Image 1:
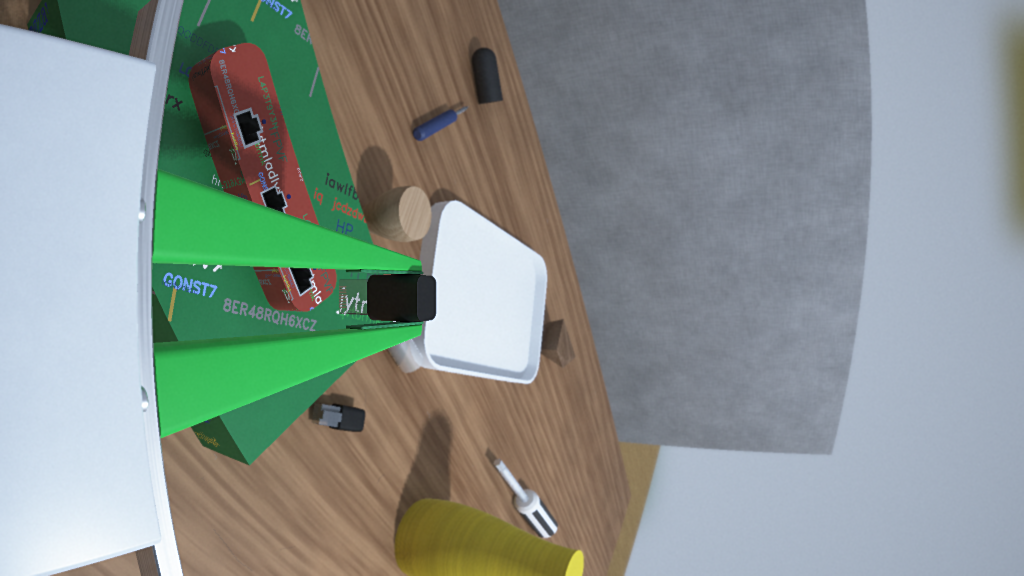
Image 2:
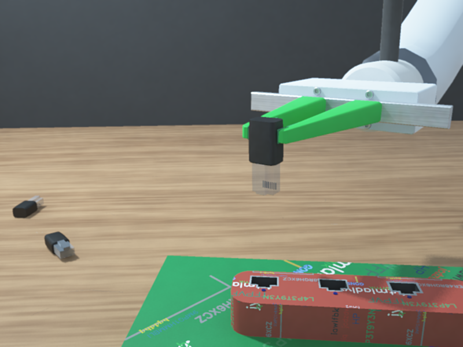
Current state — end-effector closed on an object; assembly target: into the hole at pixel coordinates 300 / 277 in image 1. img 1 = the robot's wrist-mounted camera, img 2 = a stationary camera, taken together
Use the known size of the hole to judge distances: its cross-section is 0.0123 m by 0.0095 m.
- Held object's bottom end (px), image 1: (344, 296)
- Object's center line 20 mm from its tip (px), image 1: (388, 297)
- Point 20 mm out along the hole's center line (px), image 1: (333, 276)
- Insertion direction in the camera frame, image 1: [-0.89, 0.00, 0.46]
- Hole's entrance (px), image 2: (264, 280)
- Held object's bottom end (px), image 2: (266, 191)
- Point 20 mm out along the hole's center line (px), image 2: (264, 242)
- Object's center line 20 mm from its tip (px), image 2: (266, 151)
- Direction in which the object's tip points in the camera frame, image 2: [0.02, 0.95, 0.30]
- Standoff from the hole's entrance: 39.7 mm
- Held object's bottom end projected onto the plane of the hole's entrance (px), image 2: (264, 265)
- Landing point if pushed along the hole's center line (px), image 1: (275, 295)
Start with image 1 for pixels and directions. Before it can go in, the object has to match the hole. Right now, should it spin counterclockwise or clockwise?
counterclockwise
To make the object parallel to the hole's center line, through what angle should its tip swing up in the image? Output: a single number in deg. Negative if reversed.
0
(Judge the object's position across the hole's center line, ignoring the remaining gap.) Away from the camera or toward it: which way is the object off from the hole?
toward
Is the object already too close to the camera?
Yes
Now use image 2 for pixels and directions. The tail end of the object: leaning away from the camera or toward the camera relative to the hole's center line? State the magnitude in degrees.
Toward, 1°
